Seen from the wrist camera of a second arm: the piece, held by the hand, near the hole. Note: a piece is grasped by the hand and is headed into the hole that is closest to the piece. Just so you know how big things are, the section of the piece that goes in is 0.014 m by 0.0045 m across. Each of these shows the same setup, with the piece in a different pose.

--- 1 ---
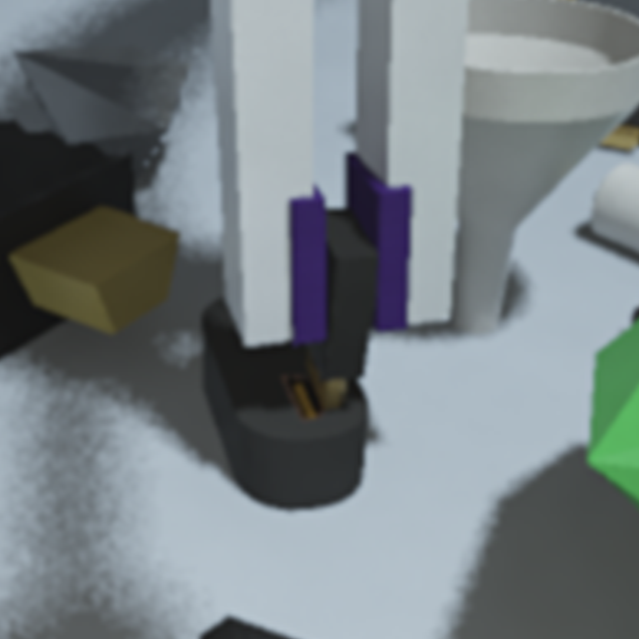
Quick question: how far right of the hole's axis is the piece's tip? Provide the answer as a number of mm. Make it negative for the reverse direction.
+4
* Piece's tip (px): (326, 387)
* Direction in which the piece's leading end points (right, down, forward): [-0.05, 0.81, 0.59]

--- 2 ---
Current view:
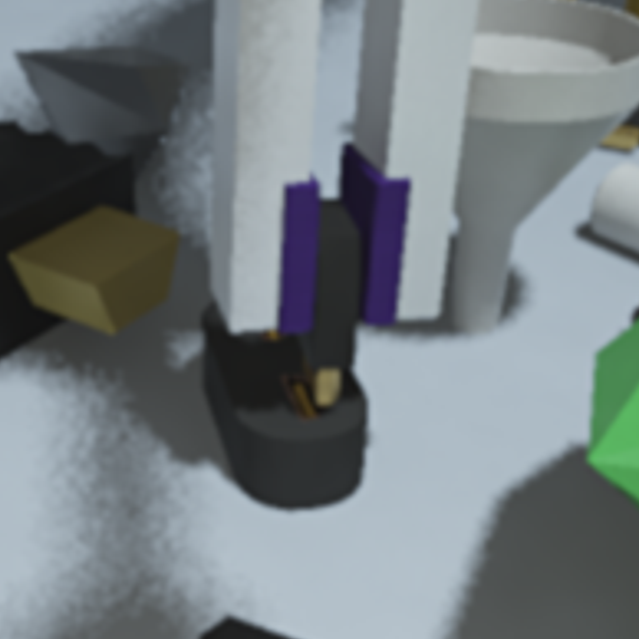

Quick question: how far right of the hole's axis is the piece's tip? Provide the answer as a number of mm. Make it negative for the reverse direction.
+3
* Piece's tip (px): (321, 385)
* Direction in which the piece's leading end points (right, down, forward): [0.00, 0.87, 0.50]

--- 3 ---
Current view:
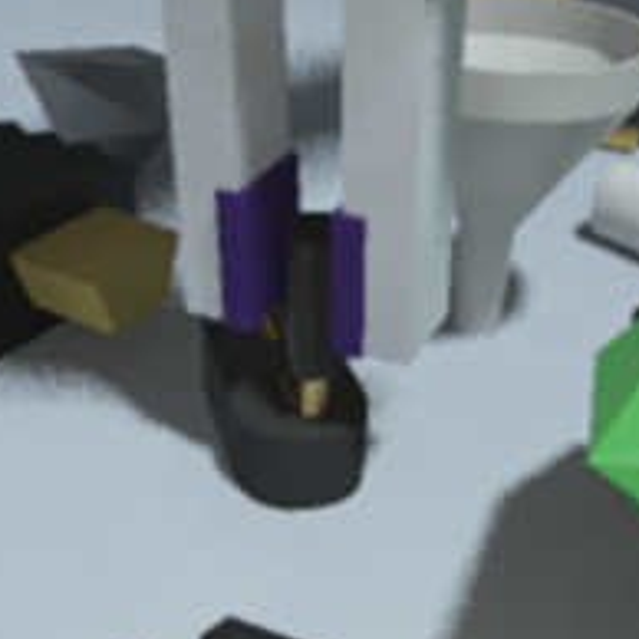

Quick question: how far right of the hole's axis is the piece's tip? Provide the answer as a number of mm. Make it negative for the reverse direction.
+1
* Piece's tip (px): (311, 397)
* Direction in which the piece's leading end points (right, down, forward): [0.01, 0.88, 0.47]

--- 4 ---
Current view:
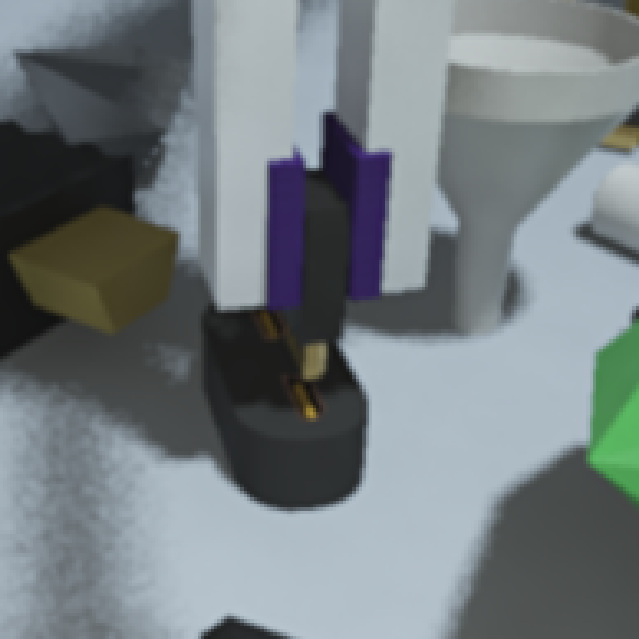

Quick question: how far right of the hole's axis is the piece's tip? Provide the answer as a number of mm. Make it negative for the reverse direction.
0
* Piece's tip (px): (306, 358)
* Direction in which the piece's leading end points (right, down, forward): [0.00, 0.85, 0.53]

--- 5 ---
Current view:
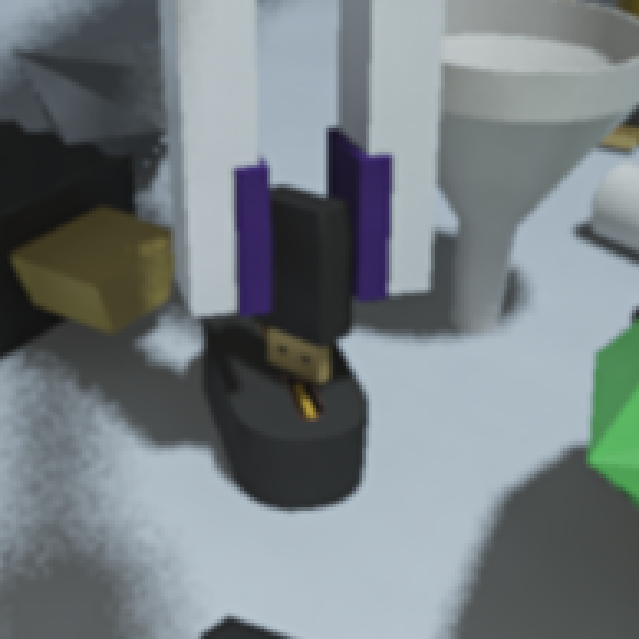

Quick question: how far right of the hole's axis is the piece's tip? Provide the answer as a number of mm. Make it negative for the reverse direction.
-1
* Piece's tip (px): (301, 369)
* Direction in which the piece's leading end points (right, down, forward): [0.02, 0.90, 0.44]

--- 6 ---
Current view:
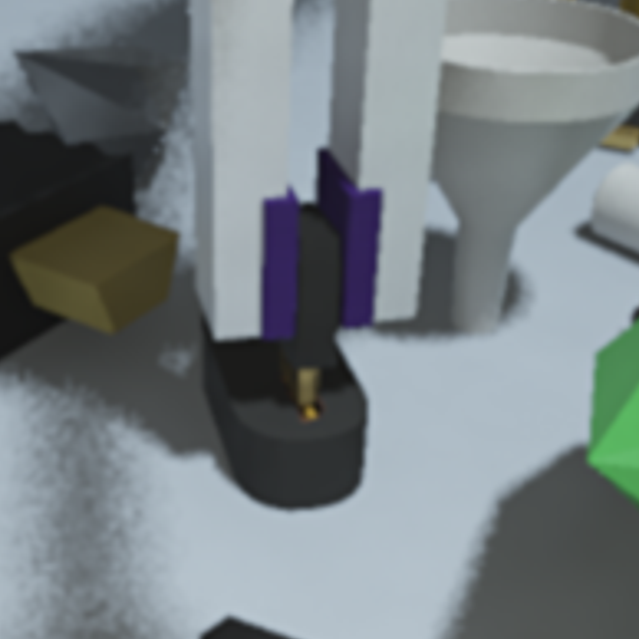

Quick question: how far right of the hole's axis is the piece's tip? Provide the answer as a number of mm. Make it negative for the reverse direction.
-1
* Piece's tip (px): (300, 387)
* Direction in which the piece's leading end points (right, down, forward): [-0.01, 0.89, 0.46]

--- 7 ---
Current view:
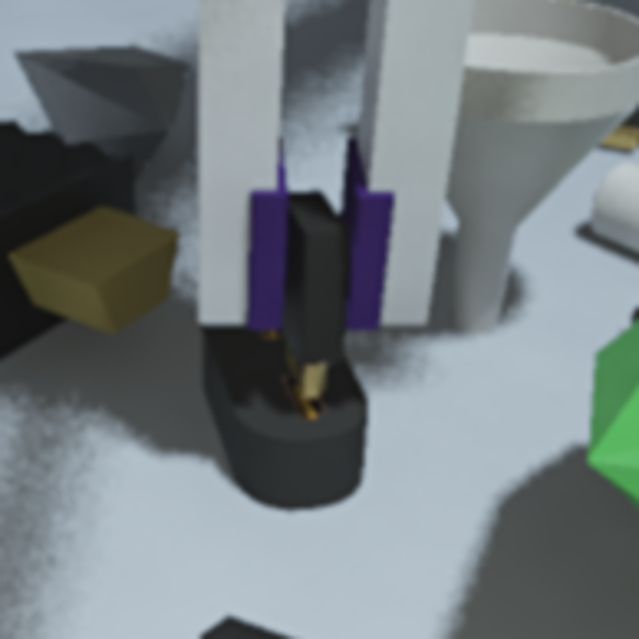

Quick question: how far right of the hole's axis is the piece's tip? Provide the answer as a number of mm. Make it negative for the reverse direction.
0
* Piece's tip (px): (305, 377)
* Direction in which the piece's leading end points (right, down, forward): [-0.01, 0.85, 0.53]

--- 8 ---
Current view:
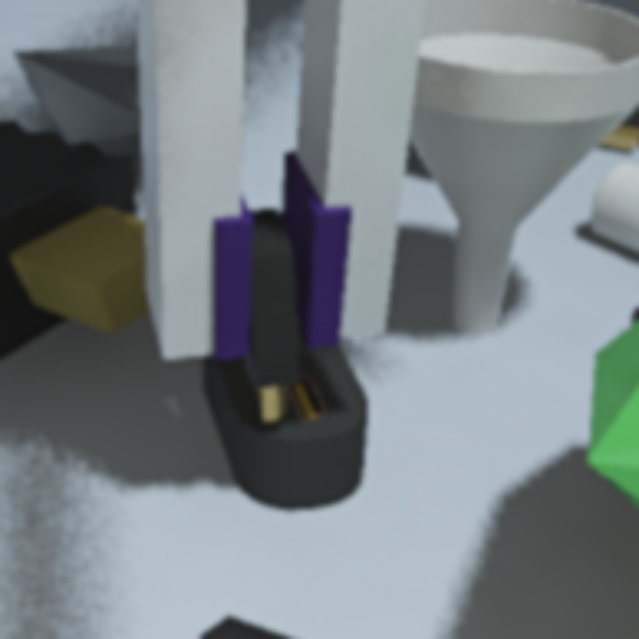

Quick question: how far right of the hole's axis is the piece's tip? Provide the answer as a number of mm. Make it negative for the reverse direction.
-7
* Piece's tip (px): (270, 398)
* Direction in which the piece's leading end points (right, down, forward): [0.05, 0.84, 0.54]
